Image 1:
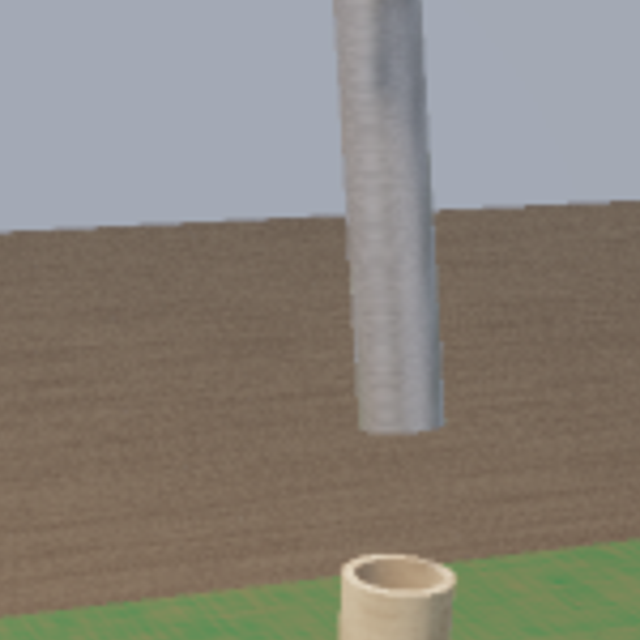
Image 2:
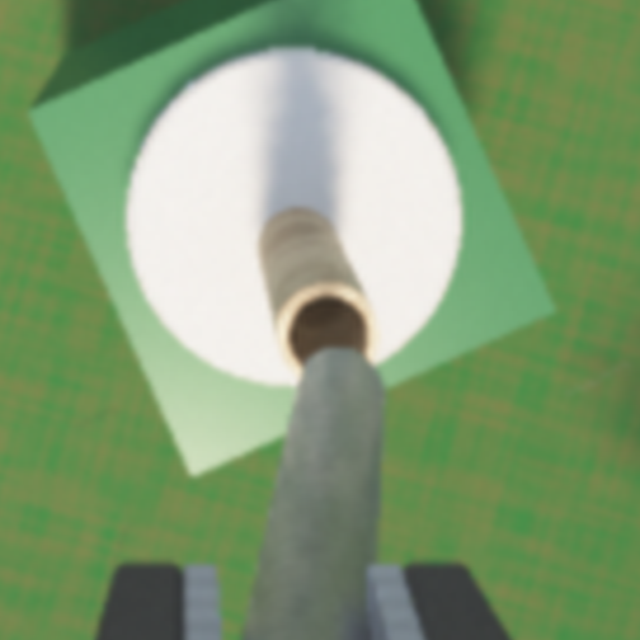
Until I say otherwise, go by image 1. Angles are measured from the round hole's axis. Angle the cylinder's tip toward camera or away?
away

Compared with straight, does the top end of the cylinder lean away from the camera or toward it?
away

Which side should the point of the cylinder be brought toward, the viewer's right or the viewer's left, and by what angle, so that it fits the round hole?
The viewer's left, 7°

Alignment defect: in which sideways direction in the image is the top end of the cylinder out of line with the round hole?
Left

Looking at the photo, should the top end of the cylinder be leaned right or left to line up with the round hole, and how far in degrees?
Right, 7°
